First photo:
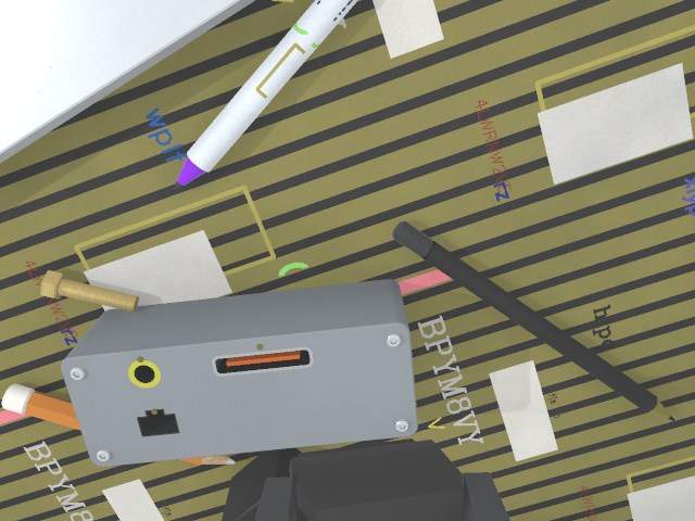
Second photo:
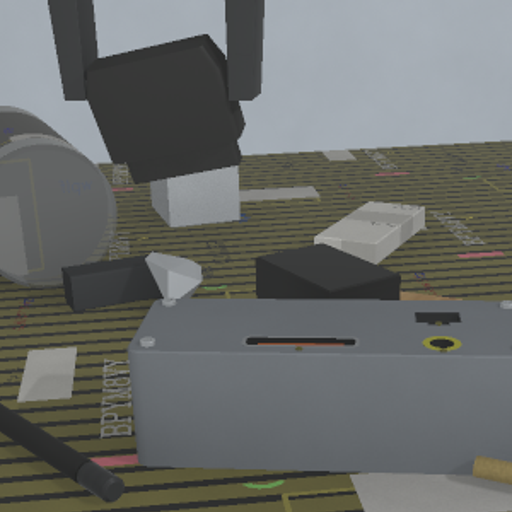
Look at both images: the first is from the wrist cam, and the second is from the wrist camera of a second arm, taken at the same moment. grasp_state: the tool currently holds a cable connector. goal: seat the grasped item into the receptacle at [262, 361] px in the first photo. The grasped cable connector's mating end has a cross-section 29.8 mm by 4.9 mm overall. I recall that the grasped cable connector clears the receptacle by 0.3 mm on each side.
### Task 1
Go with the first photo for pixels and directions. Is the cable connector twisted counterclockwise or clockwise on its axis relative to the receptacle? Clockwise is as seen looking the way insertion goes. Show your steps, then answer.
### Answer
Across its leading end, its midline runs from (298, 462) to (414, 446)
Matched to the receptacle, that would run from (298, 467) to (414, 441)
So it's rolled about 5° clockwise
Final answer: Clockwise
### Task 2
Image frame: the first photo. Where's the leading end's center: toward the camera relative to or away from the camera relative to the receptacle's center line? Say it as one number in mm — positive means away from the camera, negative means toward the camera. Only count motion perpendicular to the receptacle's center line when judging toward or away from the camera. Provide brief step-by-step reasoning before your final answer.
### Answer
The first photo: leading end at (357, 454), receptacle at (262, 361)
The second photo: leading end at (187, 171), receptacle at (300, 341)
Let g be the gap along the axis, d the offset away from the first photo's camera, and s the offset to the right in the first photo
s ≈ 29.1 mm
In the first photo it looks 17.2 mm out along the axis: 0.52 g + 0.85 d - 0.12 s = 17.2
In the second photo it looks 45.0 mm out along the axis: 0.93 g + 0.36 d + 0.11 s = 45.0
Solving: g = 46.5 mm, d = -4.1 mm
Final answer: -4.1
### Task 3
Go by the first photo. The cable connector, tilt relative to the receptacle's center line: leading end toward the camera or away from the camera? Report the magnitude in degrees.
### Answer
Away, 17°
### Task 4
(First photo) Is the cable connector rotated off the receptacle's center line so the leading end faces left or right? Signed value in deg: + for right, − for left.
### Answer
-9
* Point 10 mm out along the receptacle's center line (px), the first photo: (258, 378)
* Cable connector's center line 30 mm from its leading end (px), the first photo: (389, 514)
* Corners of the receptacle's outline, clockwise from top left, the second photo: (247, 337), (355, 338), (355, 346), (244, 344)
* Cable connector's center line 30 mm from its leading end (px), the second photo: (149, 60)
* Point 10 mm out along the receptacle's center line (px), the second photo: (300, 307)
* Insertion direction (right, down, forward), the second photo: [0.03, 0.90, 0.44]
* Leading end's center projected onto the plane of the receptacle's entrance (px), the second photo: (197, 336)
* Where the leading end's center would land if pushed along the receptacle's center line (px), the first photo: (354, 359)
